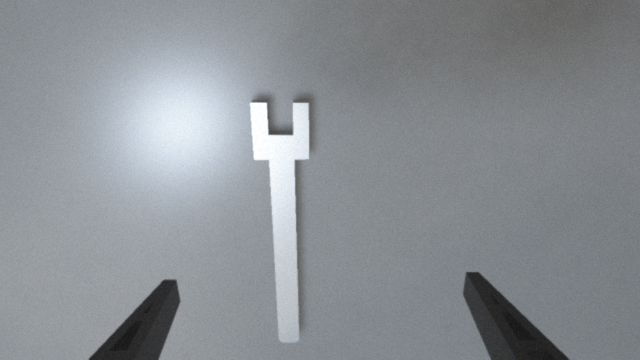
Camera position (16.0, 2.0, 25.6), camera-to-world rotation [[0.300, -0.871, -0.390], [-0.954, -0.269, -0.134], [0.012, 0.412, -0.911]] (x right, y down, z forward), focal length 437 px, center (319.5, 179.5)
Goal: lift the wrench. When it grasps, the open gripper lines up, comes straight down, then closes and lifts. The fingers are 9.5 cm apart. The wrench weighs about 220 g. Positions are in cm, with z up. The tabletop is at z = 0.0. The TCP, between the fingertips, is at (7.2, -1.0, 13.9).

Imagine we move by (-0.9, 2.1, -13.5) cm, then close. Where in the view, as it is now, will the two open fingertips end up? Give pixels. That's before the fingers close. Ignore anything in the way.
(203, 152) and (357, 149)

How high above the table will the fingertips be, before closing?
0.4 cm

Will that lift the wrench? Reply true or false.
true

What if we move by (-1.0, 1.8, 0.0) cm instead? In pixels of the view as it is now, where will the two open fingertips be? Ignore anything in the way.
(121, 300) and (404, 293)

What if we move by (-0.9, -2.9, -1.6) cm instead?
(261, 299) and (509, 293)

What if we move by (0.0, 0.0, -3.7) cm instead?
(204, 232) and (436, 226)
